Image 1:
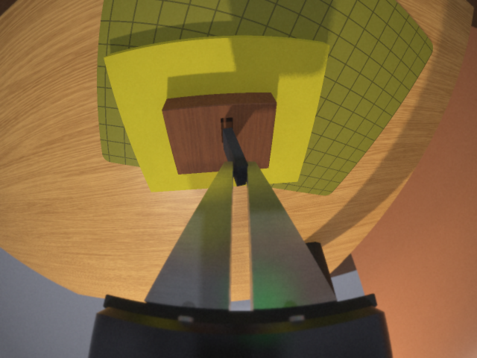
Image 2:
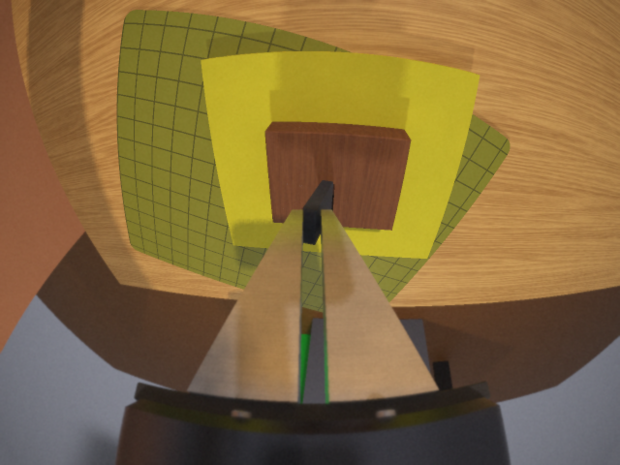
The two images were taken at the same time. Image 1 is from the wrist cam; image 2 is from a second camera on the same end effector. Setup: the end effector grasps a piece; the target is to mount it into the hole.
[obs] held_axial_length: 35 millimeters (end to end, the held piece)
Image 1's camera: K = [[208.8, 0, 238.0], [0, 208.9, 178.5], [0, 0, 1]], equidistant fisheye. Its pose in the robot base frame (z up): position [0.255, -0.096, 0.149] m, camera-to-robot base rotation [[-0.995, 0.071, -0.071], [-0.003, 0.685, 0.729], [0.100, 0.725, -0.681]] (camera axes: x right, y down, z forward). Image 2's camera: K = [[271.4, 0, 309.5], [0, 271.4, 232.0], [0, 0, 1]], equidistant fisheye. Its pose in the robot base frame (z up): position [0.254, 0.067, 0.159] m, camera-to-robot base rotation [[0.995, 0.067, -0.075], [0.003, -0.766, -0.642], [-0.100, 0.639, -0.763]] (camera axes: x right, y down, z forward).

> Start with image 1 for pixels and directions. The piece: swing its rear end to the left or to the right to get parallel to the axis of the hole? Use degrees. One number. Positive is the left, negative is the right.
11
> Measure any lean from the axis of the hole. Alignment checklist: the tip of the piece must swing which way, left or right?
right
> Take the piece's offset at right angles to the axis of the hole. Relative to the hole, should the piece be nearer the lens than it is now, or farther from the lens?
Nearer
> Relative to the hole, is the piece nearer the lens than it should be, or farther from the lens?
Farther
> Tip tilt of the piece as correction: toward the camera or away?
As correction, the tip should be tilted 7° away from the camera.
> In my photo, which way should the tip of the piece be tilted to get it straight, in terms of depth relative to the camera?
Away from the camera
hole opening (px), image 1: (227, 130)
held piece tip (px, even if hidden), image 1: (227, 137)
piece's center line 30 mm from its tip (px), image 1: (239, 170)
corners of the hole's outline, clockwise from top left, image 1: (220, 118), (232, 117), (233, 142), (221, 142)
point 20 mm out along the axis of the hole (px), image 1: (229, 148)
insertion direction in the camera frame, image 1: [-0.10, -0.73, 0.68]
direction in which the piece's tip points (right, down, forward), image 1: [-0.29, -0.77, 0.57]
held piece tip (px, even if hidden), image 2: (327, 195)
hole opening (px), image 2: (326, 199)
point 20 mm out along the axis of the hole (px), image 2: (324, 220)
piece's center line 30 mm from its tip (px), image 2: (311, 222)
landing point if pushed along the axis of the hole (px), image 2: (327, 193)
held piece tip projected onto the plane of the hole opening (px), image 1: (226, 135)
